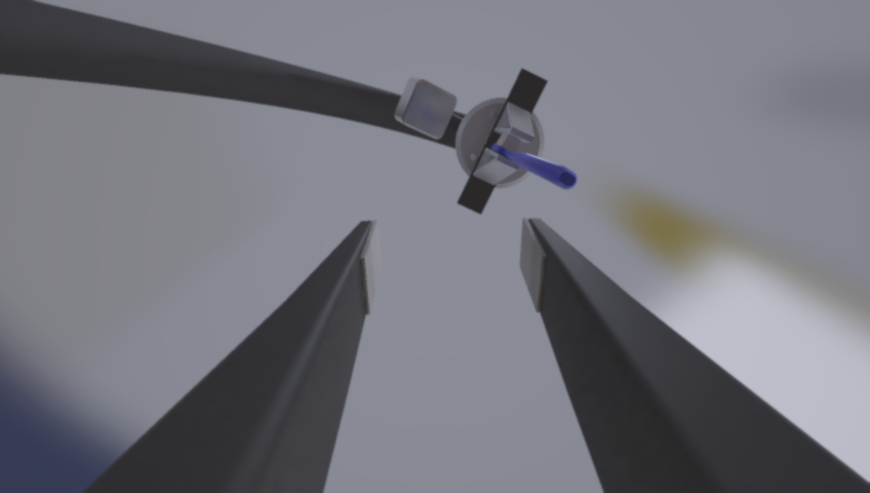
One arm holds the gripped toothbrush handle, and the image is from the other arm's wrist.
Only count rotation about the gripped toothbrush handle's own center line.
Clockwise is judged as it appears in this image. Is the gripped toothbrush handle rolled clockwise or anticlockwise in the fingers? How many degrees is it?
6° clockwise

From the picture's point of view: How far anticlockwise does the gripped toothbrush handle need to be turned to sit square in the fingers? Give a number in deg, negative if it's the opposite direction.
6

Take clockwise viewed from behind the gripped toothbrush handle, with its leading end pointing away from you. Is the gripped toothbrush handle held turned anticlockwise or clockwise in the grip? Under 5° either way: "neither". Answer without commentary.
anticlockwise
